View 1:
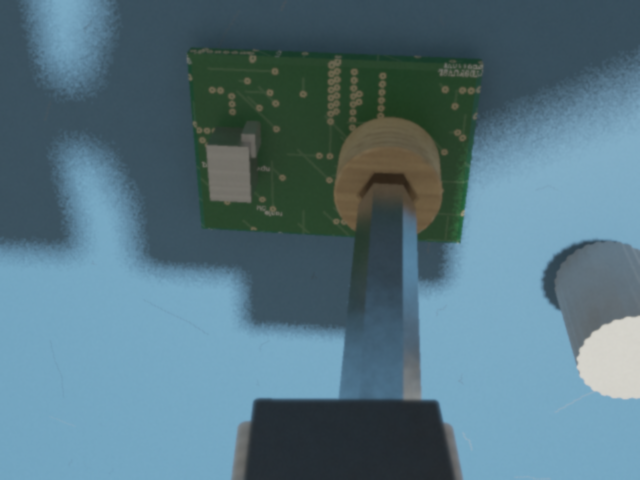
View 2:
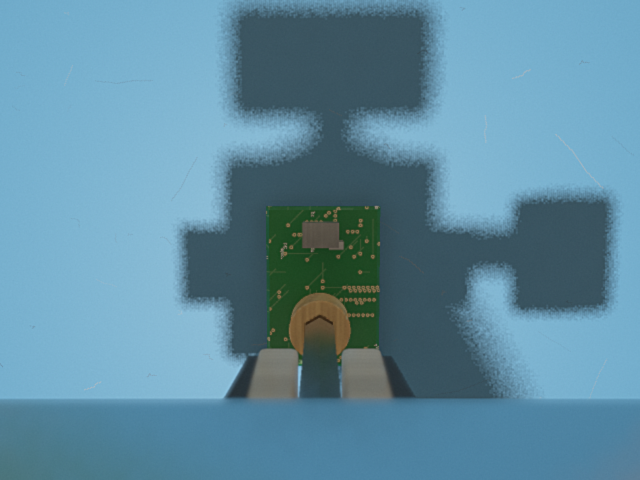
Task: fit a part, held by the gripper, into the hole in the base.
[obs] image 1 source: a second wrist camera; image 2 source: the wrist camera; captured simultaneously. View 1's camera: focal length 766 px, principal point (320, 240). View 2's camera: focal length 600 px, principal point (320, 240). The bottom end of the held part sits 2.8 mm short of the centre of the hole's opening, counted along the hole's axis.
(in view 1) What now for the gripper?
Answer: It's lined up and straight, so push it straight in.
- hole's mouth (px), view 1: (387, 196)
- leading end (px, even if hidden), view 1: (386, 204)
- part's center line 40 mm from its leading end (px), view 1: (381, 362)
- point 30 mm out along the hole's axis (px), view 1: (383, 301)
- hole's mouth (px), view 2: (319, 331)
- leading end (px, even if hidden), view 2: (319, 333)
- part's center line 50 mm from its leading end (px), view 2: (319, 393)
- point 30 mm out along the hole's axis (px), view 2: (319, 361)
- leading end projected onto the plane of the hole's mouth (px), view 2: (319, 330)
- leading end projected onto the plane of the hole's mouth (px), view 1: (387, 196)
